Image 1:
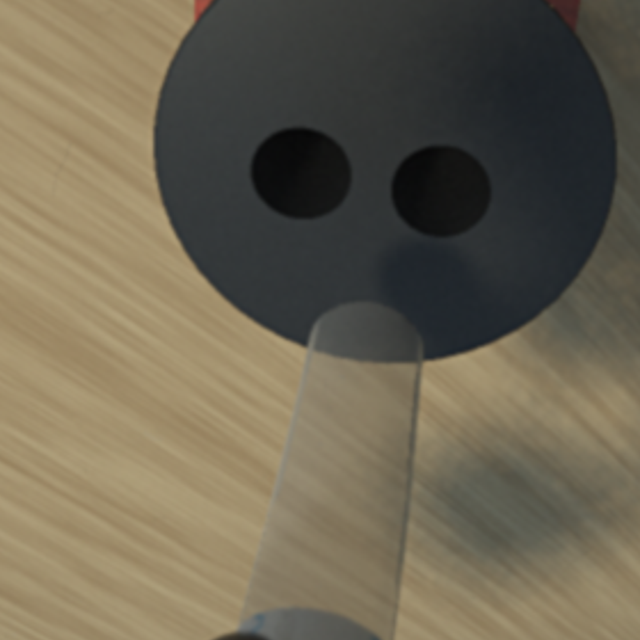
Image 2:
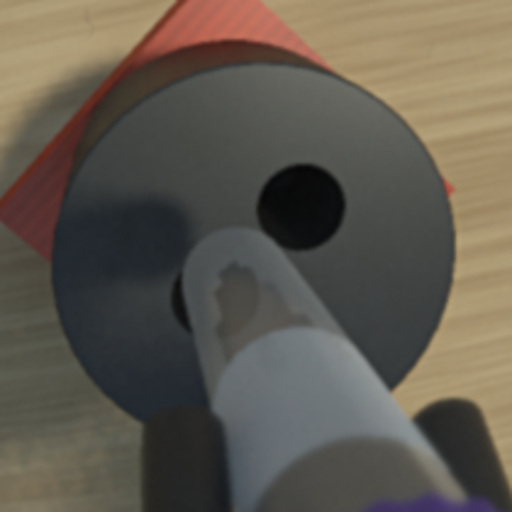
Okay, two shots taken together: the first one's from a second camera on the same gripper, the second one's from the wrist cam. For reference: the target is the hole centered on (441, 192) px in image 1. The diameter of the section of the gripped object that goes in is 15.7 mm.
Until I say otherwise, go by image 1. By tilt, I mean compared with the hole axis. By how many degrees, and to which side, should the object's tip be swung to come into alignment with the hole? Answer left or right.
4 degrees, left
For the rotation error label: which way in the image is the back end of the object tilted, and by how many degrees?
Left, 4°
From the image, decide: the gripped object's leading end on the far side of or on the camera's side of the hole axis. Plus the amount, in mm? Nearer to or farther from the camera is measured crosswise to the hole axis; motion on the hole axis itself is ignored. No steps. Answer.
Far side, 7.9 mm
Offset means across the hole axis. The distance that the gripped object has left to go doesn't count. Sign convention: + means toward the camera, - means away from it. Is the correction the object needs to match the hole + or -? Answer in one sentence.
The correction is +.
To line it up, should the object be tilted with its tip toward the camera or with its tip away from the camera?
Tilt it 2° with its tip away from the camera.
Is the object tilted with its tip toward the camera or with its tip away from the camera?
It's tilted 2° with its tip toward the camera.
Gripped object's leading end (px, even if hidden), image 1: (366, 345)
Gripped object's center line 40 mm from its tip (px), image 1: (328, 571)
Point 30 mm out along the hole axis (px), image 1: (456, 282)
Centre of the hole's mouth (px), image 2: (215, 298)
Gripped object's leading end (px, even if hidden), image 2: (235, 278)
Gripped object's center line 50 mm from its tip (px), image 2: (294, 402)
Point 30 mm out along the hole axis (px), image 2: (233, 364)
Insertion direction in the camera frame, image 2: [0.00, -0.24, 0.97]
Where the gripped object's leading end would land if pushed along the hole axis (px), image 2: (214, 219)
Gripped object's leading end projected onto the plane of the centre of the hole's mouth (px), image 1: (368, 239)
